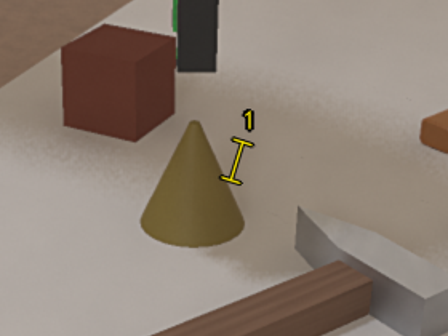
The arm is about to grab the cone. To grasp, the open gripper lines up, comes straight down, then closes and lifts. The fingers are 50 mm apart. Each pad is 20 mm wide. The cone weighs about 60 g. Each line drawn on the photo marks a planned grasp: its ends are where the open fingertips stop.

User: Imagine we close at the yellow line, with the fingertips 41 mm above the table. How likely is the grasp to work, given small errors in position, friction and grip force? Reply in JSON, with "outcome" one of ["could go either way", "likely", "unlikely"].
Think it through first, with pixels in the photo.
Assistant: Open fingertips: (230, 180) and (242, 142)
Way in: clear.
Between the pads: nothing. They close 2 mm to the side of it.
Answer: {"outcome": "unlikely"}
